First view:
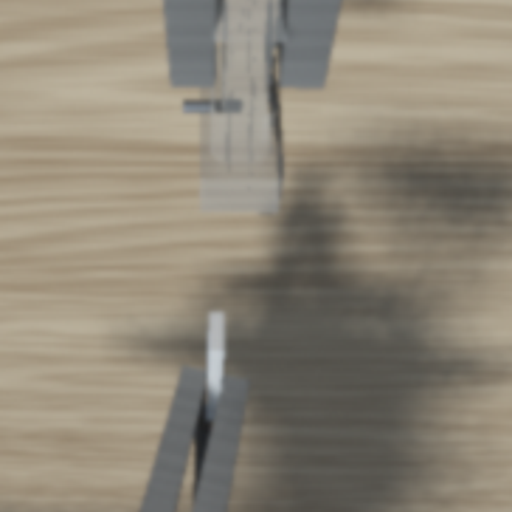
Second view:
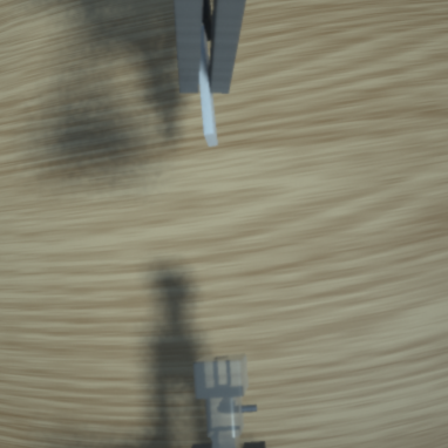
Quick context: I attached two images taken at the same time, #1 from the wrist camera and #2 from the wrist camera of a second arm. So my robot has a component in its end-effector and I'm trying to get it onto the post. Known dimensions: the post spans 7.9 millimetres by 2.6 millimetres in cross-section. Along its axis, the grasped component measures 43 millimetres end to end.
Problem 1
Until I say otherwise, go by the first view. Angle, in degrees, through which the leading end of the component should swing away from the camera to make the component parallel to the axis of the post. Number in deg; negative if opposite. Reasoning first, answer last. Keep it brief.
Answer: If it were straight, the component would be seen about 34° from end-on
It's seen about 34° from end-on
Its rear end leans 34 - 34 = 0°
=> 0
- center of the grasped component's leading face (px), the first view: [238, 163]
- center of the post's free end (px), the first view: [216, 331]
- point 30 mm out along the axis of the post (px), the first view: [221, 253]
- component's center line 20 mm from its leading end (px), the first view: [244, 71]
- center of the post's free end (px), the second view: [211, 140]
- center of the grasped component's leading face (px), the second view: [221, 357]
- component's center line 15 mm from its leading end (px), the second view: [225, 417]
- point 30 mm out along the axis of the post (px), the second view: [220, 251]
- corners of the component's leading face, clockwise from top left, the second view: [192, 362], [204, 356], [246, 353], [241, 359]
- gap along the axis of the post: 56.1 mm
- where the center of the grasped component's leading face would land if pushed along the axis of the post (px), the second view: [204, 140]
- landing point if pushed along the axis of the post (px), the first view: [225, 332]
